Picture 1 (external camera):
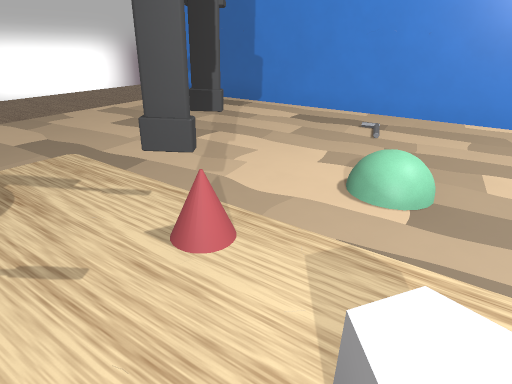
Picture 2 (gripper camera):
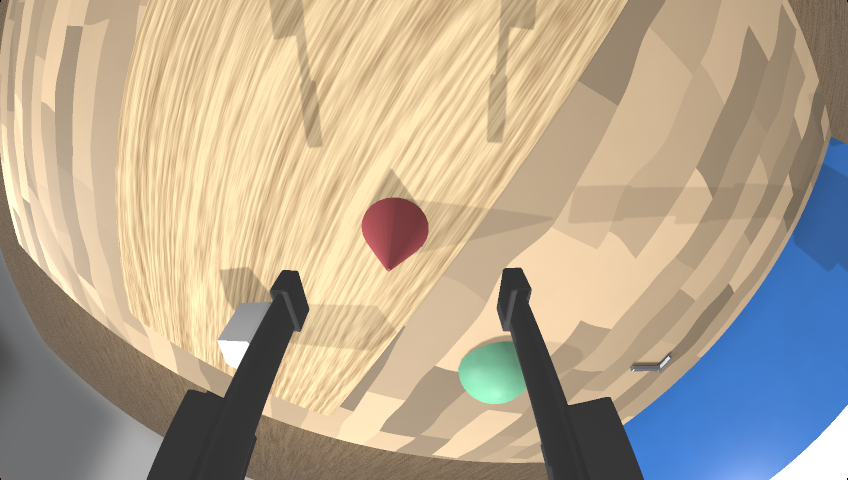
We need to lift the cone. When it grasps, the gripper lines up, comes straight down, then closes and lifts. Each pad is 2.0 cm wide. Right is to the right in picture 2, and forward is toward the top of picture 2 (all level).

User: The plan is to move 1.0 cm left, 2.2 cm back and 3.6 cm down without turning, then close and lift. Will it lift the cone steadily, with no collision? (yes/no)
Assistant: no

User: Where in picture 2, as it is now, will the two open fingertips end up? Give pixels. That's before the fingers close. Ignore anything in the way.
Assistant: (315, 282) and (461, 281)
